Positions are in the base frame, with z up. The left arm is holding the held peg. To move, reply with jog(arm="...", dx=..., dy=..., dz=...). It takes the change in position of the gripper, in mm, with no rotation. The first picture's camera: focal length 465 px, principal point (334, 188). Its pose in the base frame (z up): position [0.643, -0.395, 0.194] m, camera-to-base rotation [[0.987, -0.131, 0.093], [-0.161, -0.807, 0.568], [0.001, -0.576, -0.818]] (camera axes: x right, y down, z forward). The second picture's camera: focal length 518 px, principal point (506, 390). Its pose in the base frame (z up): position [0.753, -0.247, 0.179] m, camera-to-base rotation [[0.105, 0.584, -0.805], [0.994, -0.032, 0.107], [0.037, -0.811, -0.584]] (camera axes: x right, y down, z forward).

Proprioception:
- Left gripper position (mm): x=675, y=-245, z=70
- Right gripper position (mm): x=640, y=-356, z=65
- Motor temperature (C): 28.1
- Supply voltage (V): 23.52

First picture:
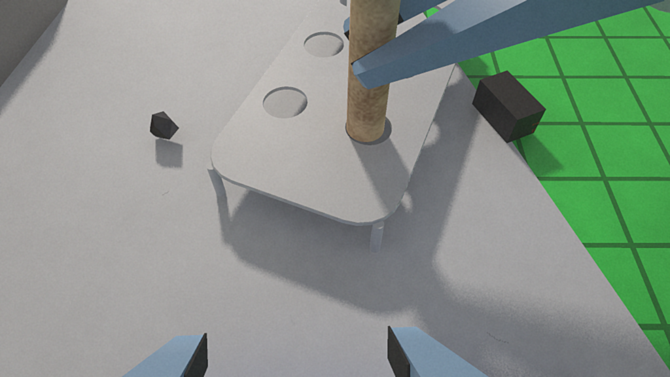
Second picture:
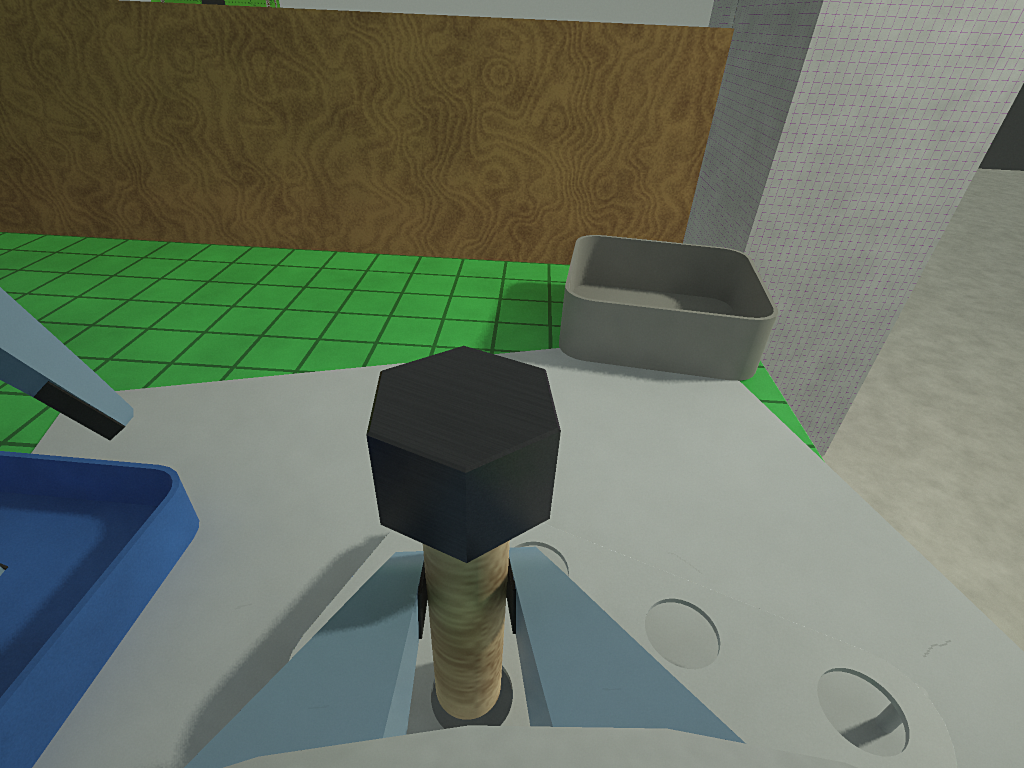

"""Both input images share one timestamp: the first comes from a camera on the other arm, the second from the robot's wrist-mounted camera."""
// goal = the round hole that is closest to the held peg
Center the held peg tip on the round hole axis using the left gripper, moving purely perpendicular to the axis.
jog(arm="left", dx=2, dy=1, dz=0)
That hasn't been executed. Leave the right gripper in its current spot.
jog(arm="right", dx=0, dy=0, dz=0)
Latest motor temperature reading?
28.1 C
